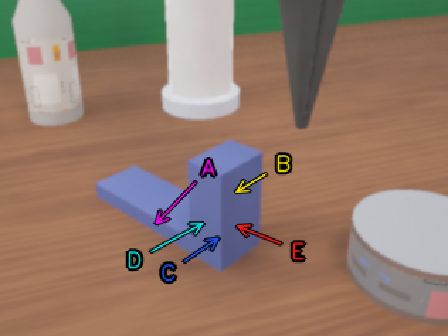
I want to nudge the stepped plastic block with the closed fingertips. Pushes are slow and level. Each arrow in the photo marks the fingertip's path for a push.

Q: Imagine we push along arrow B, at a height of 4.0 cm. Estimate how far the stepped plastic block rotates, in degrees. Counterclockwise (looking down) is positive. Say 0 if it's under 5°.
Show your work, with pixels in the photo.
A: The push goes from (265, 174) to (236, 191).
In the photo, it goes mostly left.
The center of mass is at (196, 204). Projected to the push's height, it's at (195, 184).
The push's line passes below the center of mass.
Pushing left, below the center of mass, turns it clockwise.
Answer: -13
